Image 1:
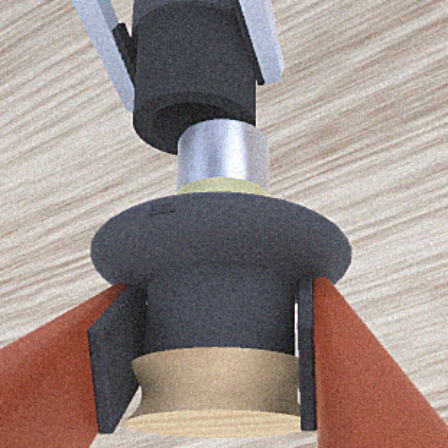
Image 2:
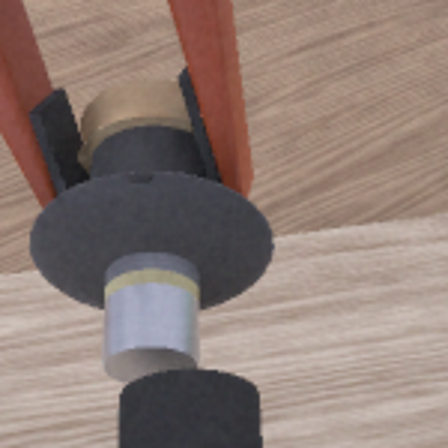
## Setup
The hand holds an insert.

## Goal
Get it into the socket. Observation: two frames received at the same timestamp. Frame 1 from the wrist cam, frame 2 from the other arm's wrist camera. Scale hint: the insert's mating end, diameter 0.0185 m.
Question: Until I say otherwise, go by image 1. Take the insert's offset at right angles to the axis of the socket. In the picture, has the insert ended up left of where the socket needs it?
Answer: No
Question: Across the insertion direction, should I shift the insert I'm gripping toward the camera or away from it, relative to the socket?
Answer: I should shift it away from the camera.
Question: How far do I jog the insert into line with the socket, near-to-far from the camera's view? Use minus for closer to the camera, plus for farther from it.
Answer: +4.1 mm
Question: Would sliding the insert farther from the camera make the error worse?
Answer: No
